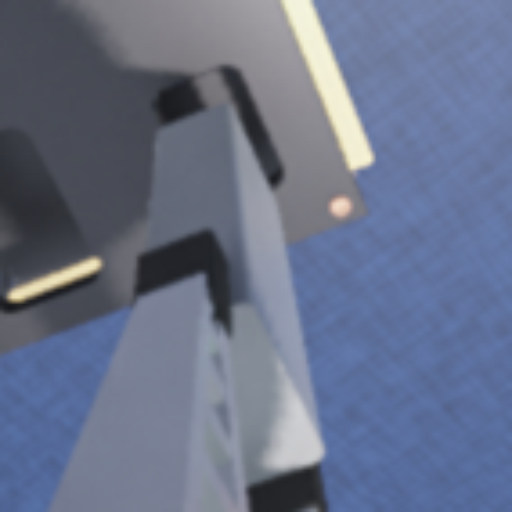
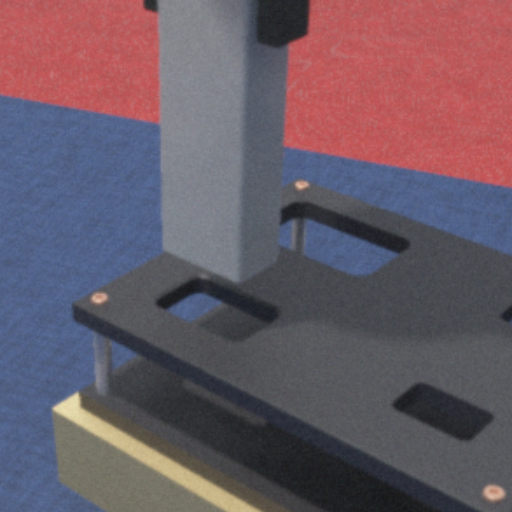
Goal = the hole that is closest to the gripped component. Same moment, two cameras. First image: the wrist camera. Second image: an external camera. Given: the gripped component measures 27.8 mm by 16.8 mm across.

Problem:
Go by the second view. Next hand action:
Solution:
It's lined up and straight, so slide it straight in.
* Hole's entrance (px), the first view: (219, 140)
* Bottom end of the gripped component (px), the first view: (218, 172)
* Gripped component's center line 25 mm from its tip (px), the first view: (222, 232)
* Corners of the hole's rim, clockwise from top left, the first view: (150, 97), (234, 63), (286, 181), (206, 213)
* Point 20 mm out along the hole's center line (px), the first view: (222, 180)
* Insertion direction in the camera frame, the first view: [-0.03, -0.34, 0.94]
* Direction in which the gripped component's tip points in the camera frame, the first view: [-0.03, -0.34, 0.94]
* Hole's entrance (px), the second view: (216, 306)
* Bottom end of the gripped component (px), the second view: (219, 253)
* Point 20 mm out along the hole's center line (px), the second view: (217, 241)
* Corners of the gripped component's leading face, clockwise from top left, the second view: (159, 248), (200, 226), (280, 259), (240, 284)
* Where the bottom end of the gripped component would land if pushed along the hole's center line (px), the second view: (218, 305)
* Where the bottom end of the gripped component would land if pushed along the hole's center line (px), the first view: (216, 141)
